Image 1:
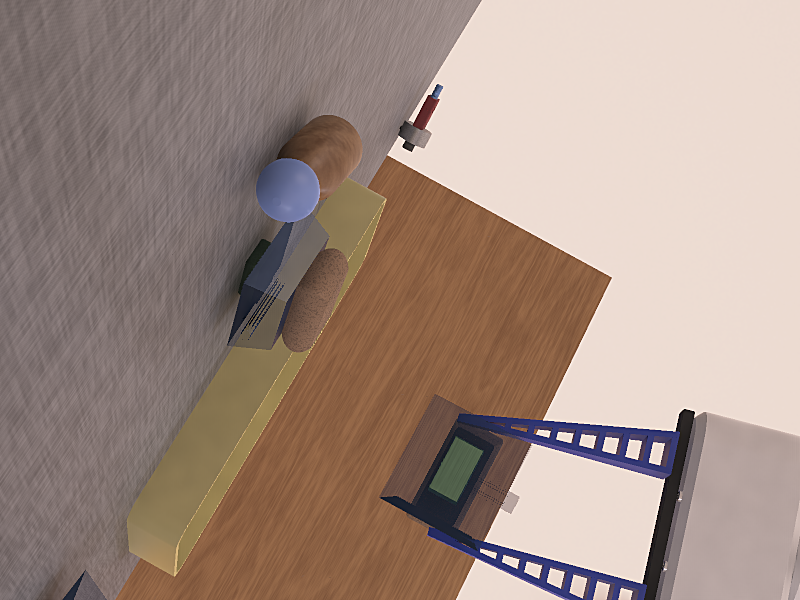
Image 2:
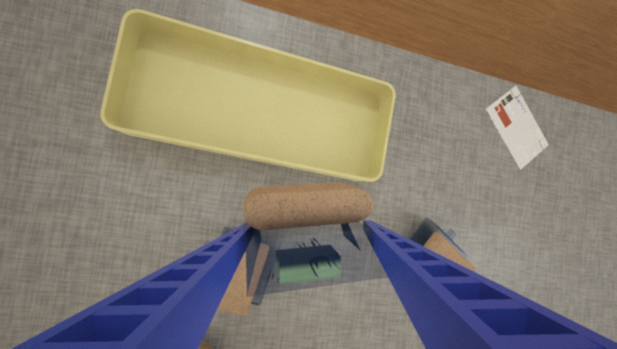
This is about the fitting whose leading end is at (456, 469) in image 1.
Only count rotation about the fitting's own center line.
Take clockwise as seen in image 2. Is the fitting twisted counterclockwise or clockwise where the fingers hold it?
Counterclockwise
